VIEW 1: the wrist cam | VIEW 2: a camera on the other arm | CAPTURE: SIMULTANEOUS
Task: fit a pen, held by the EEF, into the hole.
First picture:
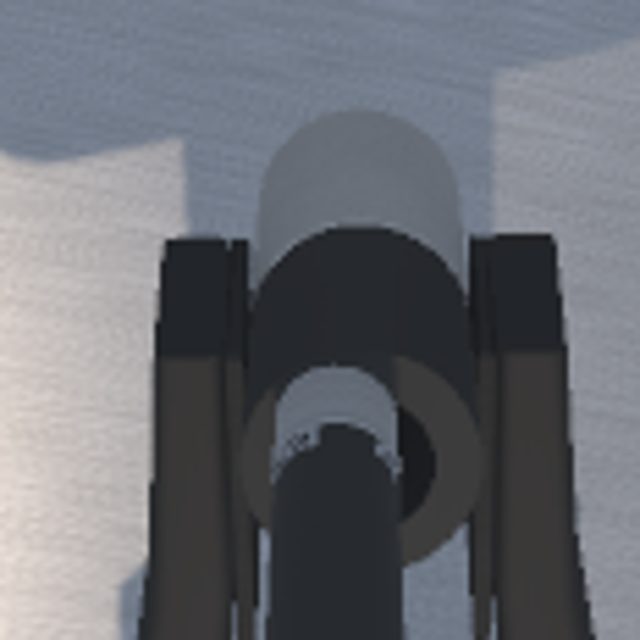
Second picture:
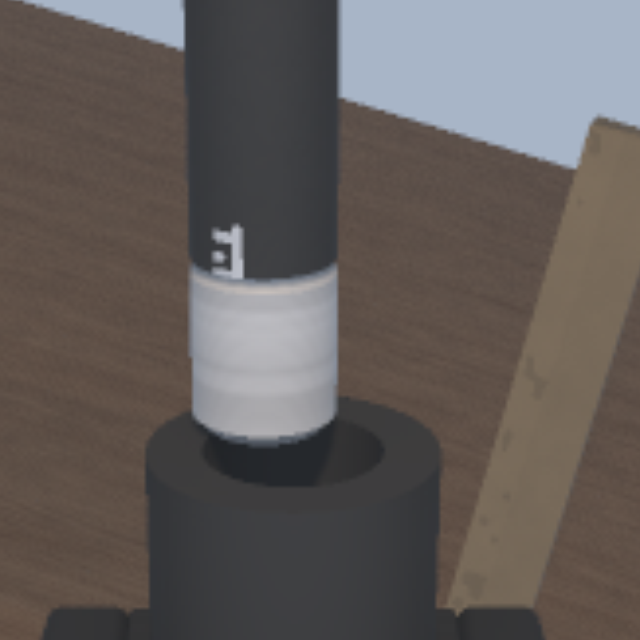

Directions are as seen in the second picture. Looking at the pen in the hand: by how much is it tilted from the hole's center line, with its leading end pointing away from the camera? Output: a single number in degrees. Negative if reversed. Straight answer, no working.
0

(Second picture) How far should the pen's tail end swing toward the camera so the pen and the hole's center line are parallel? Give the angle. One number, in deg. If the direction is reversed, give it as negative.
0

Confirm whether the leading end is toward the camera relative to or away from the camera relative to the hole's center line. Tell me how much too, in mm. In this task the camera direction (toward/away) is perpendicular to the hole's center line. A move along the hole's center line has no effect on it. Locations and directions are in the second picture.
Away, 4.1 mm

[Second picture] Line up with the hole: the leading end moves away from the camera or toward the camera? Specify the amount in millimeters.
Toward, 4.1 mm
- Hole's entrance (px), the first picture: (361, 465)
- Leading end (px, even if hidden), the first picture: (336, 418)
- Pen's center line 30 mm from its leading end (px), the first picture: (335, 594)
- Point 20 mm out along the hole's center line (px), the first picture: (362, 580)
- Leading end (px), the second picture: (264, 422)
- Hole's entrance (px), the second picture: (293, 449)
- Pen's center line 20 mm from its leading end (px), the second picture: (262, 128)
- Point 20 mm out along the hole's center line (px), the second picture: (293, 148)
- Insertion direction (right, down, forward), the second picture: [0.00, 0.90, 0.44]
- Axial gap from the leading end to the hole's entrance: 0.2 mm
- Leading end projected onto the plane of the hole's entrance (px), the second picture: (264, 424)
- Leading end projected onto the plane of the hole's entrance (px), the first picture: (336, 417)
